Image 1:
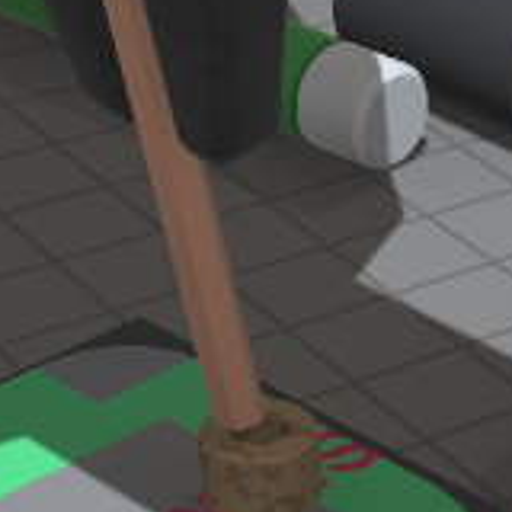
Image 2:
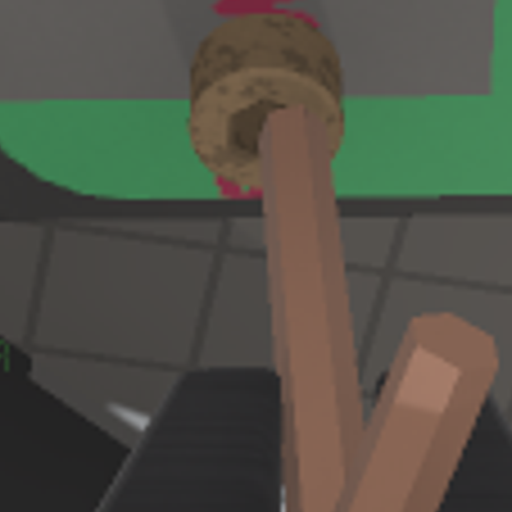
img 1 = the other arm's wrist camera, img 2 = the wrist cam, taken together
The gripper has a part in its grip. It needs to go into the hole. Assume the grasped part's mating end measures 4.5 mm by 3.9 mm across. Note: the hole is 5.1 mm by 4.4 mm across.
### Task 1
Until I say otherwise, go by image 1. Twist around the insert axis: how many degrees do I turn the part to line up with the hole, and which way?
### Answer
19°, counterclockwise
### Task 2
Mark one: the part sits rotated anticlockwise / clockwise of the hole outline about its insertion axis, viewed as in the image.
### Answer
clockwise
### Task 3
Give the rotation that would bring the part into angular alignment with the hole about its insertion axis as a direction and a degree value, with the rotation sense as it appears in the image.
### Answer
anticlockwise 19 deg
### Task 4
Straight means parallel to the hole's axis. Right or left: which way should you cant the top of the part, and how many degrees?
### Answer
Right, 8 degrees
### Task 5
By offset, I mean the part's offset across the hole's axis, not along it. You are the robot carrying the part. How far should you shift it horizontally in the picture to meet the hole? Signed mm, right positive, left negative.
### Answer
+1.5 mm
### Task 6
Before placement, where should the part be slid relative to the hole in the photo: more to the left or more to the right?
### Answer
It should be slid more to the right.
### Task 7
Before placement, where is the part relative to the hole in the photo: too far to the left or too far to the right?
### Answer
It's too far to the left.
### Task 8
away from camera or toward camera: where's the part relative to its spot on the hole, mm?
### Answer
away from camera, 1.0 mm
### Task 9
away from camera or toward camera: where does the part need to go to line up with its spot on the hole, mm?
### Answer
toward camera, 1.0 mm
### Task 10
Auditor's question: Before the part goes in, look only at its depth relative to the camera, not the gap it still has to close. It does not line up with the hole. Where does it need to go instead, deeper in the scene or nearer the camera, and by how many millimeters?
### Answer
Nearer the camera, 1.0 mm
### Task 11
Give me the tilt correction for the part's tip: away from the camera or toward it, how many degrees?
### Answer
Toward the camera, 4°
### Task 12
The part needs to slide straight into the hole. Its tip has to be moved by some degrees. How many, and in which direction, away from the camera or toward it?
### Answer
4 degrees, toward the camera.
